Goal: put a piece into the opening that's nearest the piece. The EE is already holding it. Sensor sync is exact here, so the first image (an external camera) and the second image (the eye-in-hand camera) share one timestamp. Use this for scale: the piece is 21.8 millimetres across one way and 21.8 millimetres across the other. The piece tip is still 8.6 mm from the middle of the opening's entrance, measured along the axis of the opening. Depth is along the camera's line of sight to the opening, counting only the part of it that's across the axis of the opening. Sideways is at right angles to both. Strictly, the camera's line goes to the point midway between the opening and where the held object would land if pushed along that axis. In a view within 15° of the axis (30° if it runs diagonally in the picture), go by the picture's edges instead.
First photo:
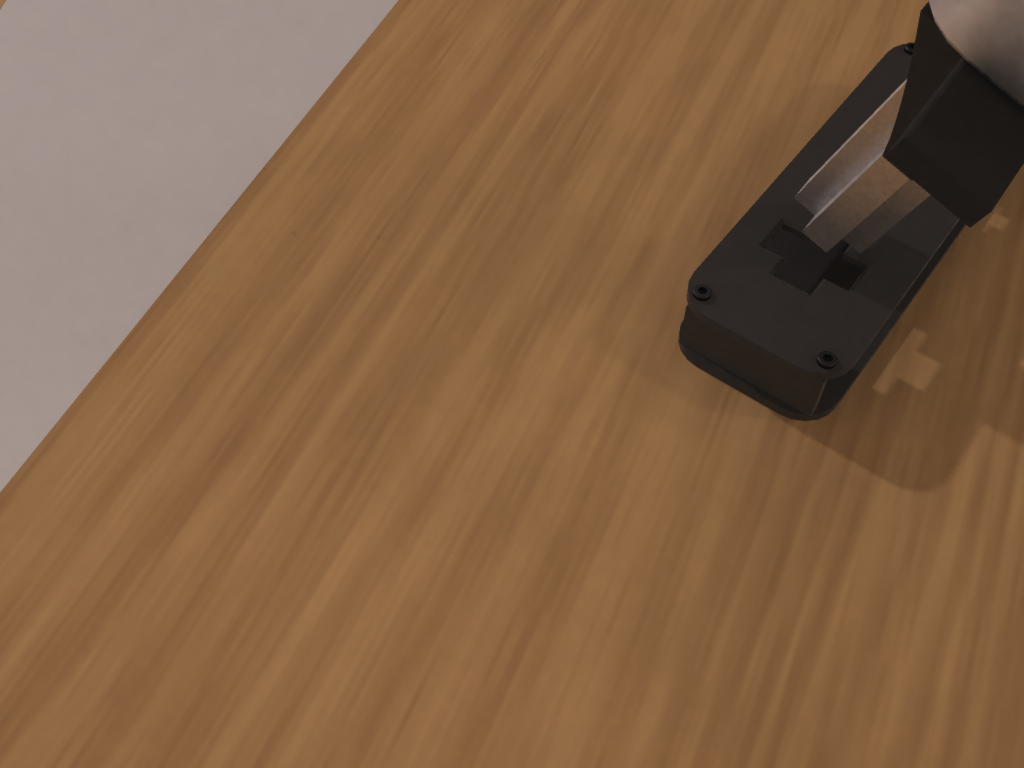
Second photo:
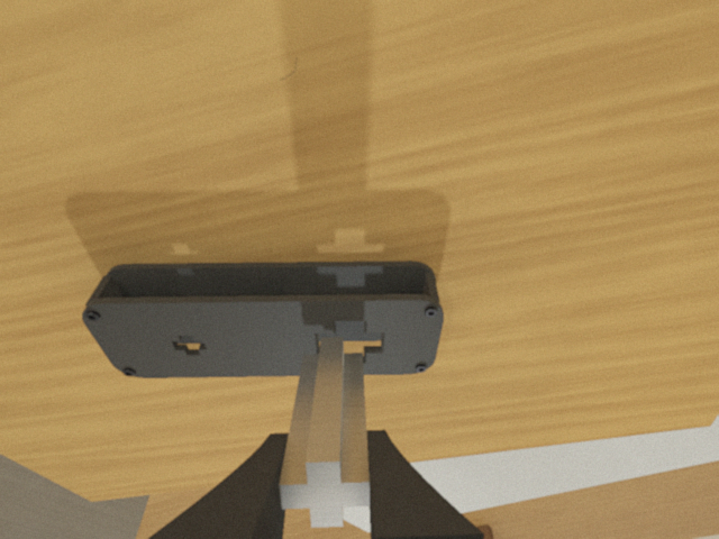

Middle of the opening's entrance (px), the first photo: [815, 253]
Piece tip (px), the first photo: [834, 216]
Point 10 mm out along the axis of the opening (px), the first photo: [824, 226]
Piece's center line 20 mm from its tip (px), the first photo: [879, 173]
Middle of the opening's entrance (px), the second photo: [350, 343]
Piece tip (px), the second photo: [333, 362]
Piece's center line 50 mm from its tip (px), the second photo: [326, 473]
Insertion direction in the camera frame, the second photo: [-0.02, -0.67, 0.74]
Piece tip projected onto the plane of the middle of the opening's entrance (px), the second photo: [334, 344]
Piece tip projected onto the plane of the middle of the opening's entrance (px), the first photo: [826, 239]

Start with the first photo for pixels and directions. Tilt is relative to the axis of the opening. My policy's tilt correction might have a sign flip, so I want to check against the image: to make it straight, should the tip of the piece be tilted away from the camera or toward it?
The tip should be tilted toward the camera.

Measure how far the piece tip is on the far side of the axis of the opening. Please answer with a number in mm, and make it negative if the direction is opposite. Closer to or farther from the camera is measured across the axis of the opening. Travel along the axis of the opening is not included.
6.0
